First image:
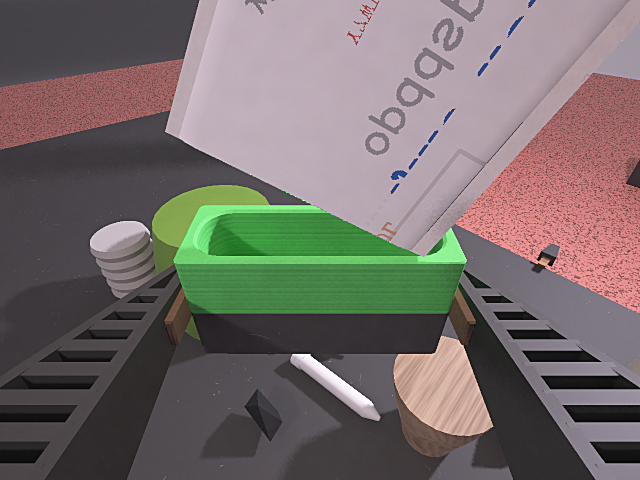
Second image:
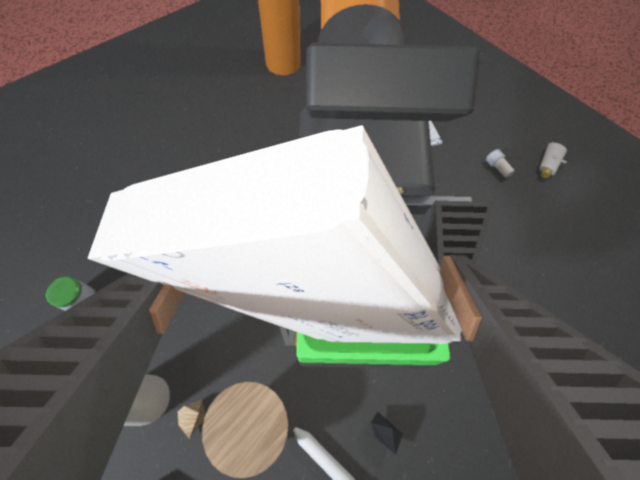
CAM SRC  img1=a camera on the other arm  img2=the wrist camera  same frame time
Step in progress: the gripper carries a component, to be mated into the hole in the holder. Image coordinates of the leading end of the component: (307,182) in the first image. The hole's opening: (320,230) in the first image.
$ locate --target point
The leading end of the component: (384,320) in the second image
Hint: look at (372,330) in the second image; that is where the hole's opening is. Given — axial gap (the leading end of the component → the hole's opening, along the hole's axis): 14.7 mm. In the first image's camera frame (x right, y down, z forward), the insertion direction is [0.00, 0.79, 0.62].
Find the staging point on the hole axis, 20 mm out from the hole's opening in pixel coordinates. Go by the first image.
(319,158)
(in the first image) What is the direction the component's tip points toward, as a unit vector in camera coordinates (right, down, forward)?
[-0.46, 0.70, 0.54]
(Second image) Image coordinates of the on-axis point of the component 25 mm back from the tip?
(363,307)
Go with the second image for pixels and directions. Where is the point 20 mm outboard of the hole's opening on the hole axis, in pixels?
(379,321)
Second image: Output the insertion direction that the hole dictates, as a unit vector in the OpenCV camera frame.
[-0.02, 0.43, 0.90]
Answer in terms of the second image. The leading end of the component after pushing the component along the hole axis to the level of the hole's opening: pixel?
(378,328)
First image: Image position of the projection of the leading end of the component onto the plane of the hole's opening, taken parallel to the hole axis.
(308,233)
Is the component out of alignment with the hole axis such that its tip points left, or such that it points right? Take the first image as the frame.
left
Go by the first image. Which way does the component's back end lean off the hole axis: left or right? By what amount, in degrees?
28 deg right
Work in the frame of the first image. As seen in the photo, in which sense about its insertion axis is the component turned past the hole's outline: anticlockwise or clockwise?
clockwise
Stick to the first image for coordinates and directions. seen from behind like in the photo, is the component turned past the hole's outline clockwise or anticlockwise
clockwise
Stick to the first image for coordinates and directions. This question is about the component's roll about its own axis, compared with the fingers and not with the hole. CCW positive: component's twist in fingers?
-4°
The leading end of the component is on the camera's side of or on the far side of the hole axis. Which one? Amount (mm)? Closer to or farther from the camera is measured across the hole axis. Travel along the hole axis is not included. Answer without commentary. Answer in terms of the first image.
1 mm to the camera's side
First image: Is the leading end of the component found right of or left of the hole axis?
left
